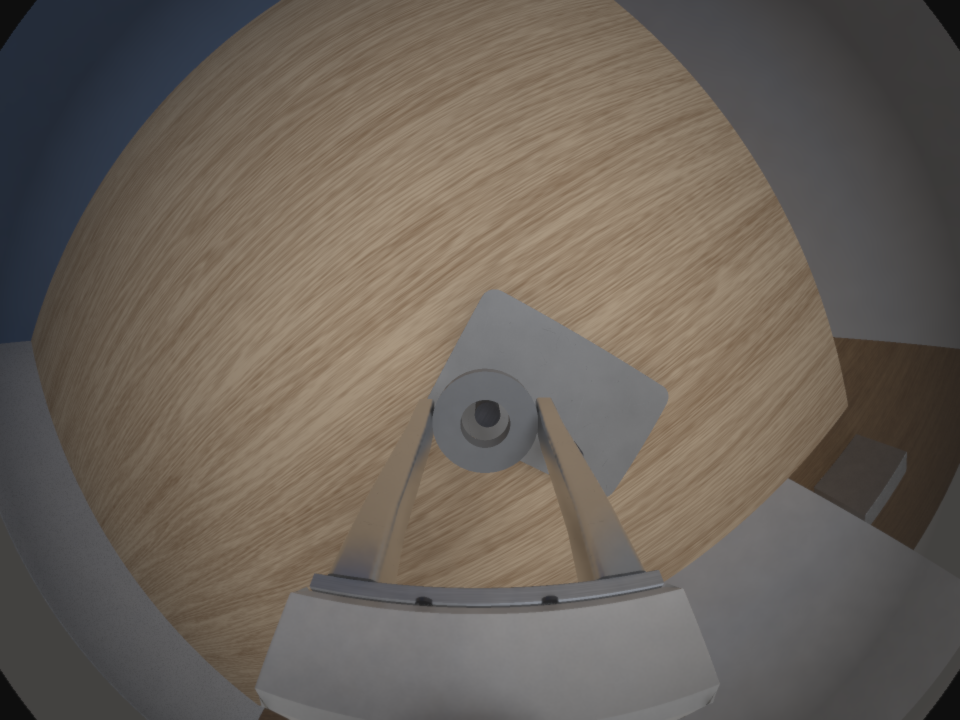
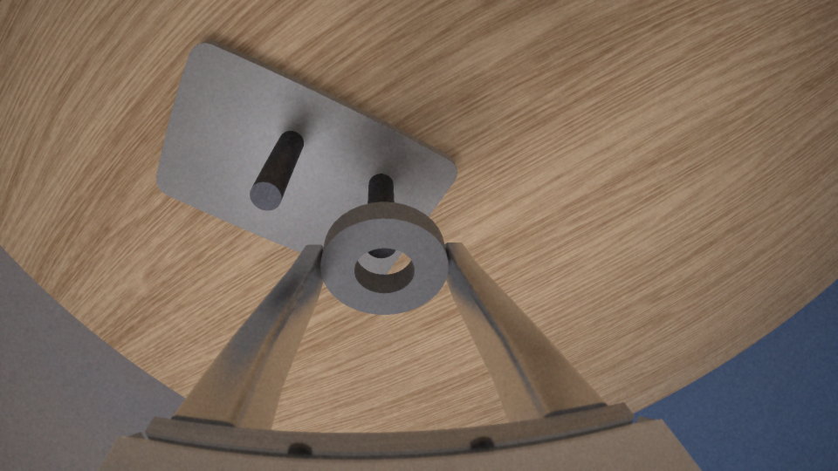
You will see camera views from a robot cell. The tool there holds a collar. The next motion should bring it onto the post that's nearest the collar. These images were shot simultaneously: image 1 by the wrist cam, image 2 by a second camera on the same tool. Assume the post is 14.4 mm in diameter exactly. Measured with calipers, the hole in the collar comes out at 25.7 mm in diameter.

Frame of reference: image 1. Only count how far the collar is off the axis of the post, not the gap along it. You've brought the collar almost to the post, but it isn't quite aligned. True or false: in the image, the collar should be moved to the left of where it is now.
False

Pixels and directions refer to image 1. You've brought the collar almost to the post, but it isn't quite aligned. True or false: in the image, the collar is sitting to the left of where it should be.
True

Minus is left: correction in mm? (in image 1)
1.3 mm
